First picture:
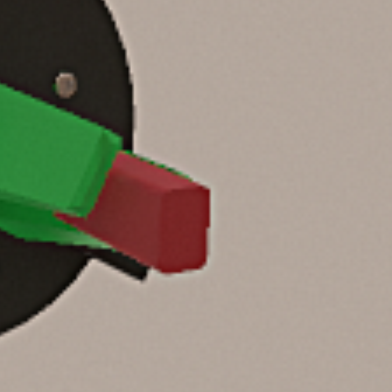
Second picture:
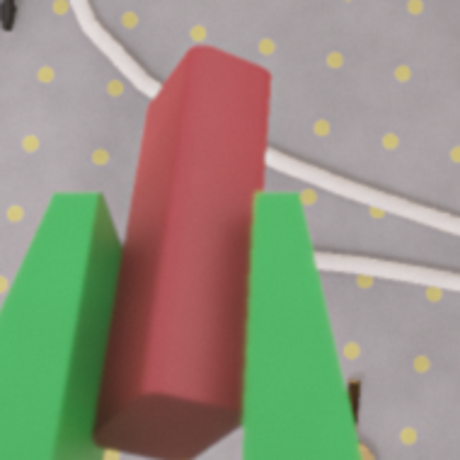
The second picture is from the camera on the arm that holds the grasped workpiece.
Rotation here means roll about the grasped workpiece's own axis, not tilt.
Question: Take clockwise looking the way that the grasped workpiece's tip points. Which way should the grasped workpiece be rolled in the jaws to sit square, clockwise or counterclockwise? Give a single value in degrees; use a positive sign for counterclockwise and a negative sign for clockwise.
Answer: +31
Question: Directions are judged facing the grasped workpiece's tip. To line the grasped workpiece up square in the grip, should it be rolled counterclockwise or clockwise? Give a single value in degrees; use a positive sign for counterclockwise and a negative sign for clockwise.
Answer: -31
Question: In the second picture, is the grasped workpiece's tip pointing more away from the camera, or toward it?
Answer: Away
